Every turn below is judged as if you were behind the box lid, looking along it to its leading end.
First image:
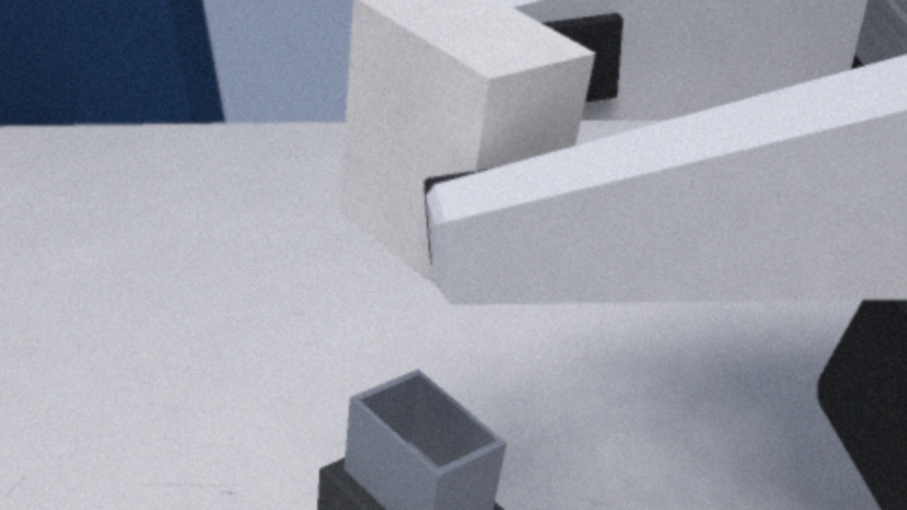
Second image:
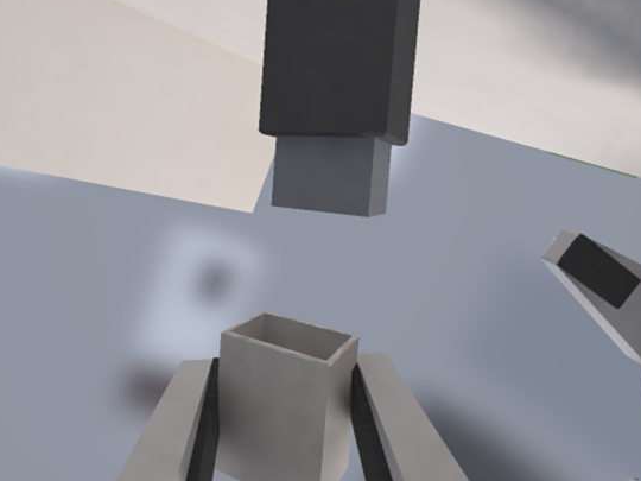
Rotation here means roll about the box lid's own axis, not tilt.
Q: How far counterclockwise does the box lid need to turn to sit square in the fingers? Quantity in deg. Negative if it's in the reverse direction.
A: -29
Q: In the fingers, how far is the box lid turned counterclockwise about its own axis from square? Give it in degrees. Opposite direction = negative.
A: 29
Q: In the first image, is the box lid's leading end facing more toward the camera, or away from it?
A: Away
